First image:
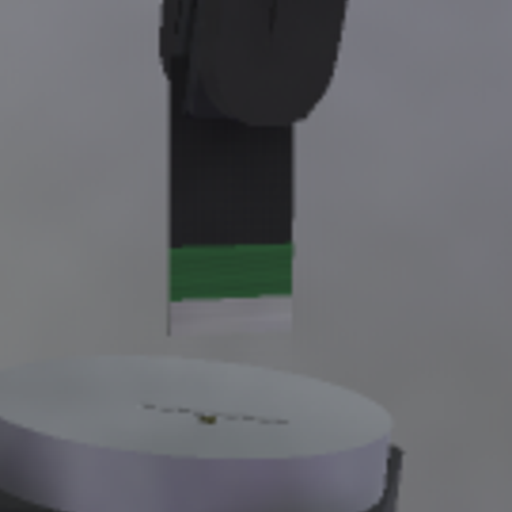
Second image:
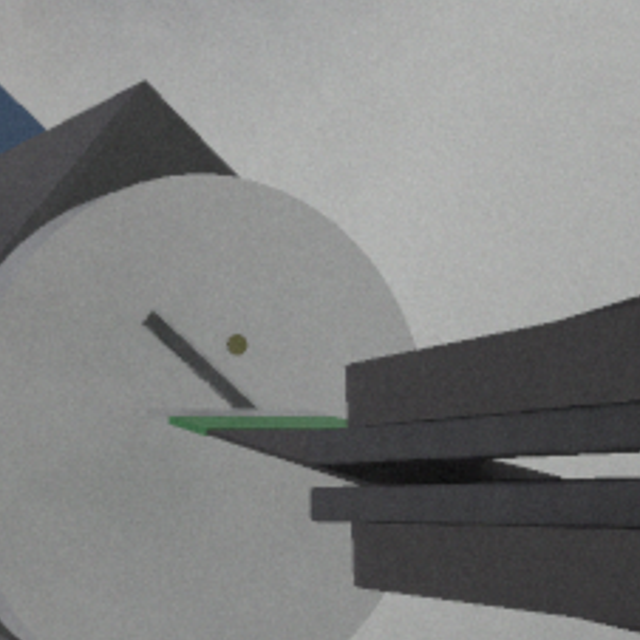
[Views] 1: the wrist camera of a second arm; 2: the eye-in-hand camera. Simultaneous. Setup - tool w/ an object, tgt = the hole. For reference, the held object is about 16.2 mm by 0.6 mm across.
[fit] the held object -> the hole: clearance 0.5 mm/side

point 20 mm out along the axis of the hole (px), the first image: (229, 239)
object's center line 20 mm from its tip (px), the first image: (232, 155)
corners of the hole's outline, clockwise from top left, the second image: (154, 310), (278, 426), (270, 439), (144, 323)
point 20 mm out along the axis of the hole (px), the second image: (337, 371)
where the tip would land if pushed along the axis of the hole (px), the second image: (182, 412)
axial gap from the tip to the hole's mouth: 8.6 mm

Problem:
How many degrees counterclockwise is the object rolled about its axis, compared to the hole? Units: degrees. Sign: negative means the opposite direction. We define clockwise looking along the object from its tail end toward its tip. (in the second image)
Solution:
38

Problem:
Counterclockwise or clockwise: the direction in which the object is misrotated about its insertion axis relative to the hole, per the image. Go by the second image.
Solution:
counterclockwise
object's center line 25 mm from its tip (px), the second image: (415, 466)
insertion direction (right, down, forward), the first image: [-0.06, 0.93, 0.37]
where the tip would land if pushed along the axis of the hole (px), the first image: (224, 405)
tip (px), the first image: (231, 333)
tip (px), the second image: (229, 412)
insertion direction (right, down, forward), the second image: [-0.54, 0.05, 0.84]

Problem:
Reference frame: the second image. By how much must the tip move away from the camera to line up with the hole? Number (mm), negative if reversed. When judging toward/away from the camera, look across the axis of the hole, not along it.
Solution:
3.3

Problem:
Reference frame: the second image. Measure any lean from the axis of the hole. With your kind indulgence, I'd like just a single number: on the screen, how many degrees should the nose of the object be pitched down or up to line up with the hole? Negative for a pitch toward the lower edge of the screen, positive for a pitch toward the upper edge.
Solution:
-8°
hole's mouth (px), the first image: (213, 413)
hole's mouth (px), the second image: (213, 376)
